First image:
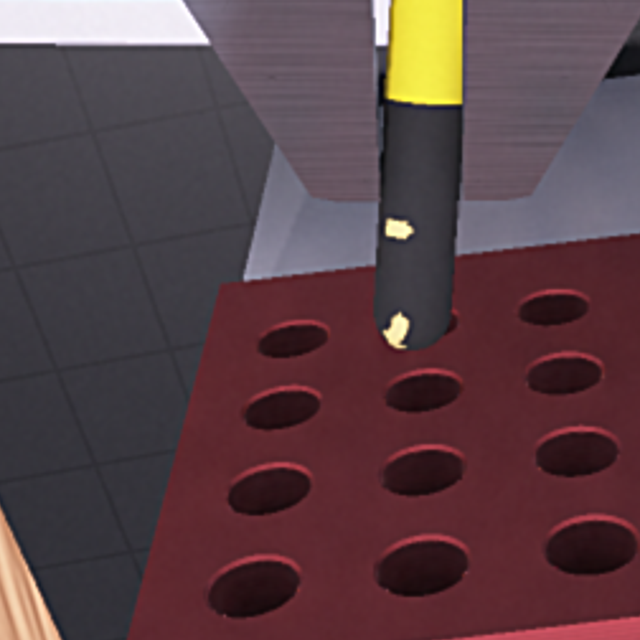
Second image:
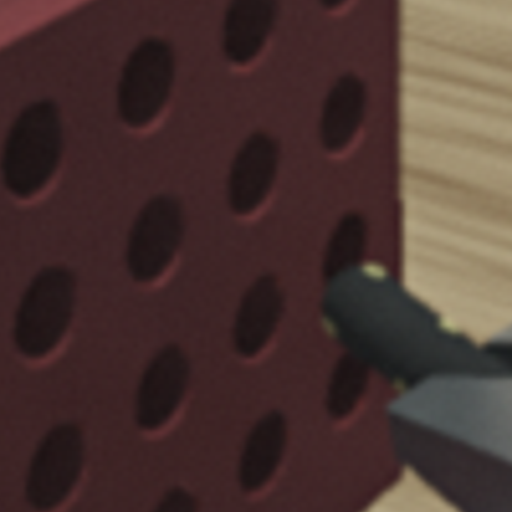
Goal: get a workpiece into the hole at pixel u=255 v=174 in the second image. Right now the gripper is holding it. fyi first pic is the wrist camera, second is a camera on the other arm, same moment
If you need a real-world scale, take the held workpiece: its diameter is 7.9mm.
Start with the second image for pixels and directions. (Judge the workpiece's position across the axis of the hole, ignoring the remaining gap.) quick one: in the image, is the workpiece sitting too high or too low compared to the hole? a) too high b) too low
b

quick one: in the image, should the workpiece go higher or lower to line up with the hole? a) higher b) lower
a

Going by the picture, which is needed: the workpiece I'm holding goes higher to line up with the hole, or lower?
higher

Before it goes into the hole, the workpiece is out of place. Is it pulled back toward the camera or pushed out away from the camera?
Pushed out

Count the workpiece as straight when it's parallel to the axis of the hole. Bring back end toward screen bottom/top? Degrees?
Toward screen top, 19°

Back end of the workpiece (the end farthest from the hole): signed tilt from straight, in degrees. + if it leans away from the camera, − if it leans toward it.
-2°
